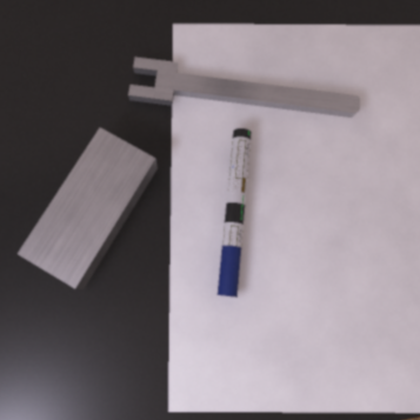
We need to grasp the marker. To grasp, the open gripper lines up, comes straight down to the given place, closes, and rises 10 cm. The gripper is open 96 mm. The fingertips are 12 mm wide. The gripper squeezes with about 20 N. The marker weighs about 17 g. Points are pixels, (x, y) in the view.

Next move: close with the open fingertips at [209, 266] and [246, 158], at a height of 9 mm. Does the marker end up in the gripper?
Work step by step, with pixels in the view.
Way in: a finger hits the marker at [241, 153].
Answer: No.
